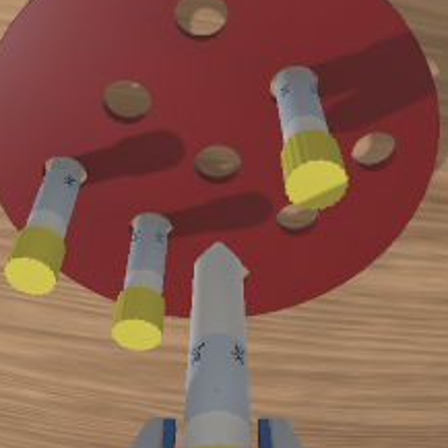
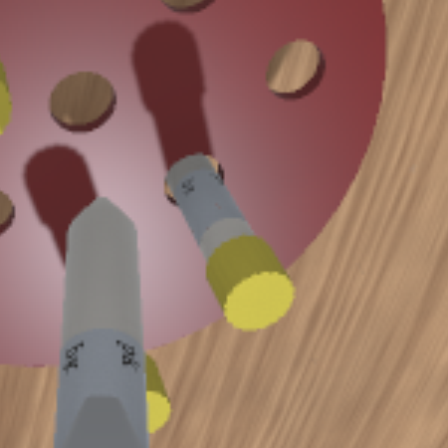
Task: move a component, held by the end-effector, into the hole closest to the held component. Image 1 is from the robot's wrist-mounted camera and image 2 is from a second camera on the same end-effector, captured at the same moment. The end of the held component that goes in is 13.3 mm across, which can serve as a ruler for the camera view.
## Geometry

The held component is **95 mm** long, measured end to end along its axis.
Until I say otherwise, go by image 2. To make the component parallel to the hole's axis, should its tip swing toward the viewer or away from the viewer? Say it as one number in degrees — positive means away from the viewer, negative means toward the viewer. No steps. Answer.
-3.8
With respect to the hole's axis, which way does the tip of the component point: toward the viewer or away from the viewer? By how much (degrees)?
away, 3.8 deg
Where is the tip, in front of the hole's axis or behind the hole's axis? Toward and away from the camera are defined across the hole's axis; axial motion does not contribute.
in front
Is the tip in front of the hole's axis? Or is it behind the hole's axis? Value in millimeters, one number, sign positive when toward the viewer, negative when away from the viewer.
1.6
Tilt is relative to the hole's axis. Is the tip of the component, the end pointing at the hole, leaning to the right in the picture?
Yes
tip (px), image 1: [218, 246]
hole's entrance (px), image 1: [217, 165]
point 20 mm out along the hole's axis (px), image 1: [217, 200]
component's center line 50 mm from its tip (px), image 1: [217, 363]
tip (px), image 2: [102, 203]
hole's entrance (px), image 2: [82, 102]
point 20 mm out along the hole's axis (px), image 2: [97, 140]
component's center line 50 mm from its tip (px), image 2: [102, 372]
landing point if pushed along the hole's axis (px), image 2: [66, 102]
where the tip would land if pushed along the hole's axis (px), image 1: [218, 155]
